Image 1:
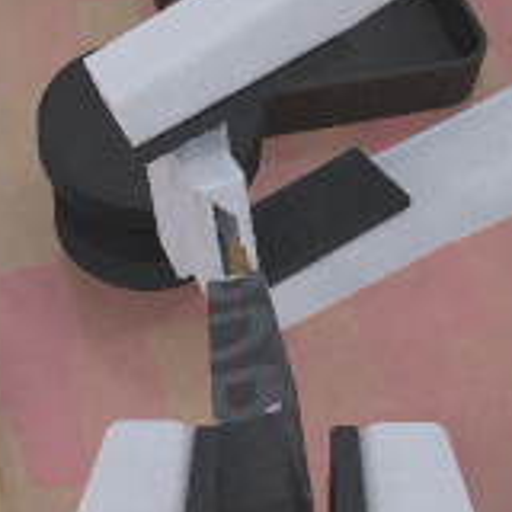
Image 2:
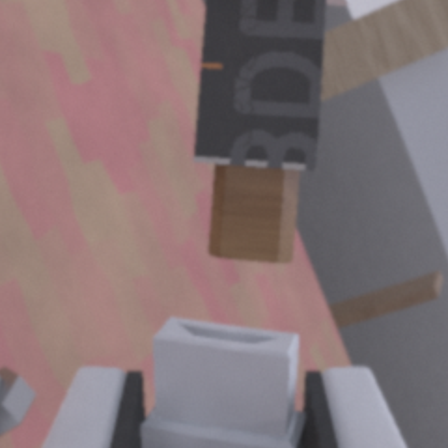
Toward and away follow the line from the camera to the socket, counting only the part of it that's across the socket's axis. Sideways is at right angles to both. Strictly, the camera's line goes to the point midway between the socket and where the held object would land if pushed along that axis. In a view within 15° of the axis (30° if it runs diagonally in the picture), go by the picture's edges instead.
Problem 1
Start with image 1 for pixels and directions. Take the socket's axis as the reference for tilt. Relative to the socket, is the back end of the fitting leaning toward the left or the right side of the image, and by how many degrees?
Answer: Toward the left side, 13 degrees

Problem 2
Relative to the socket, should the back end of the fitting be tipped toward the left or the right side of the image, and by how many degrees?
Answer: Toward the right side, 13 degrees

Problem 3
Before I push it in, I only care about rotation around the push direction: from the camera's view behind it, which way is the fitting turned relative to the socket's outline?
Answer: Counterclockwise

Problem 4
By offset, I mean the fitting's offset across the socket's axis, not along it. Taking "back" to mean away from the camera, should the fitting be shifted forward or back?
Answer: back

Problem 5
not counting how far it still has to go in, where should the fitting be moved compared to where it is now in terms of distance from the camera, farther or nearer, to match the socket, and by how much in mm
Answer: farther, 3 mm

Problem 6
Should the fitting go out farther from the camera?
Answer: Yes
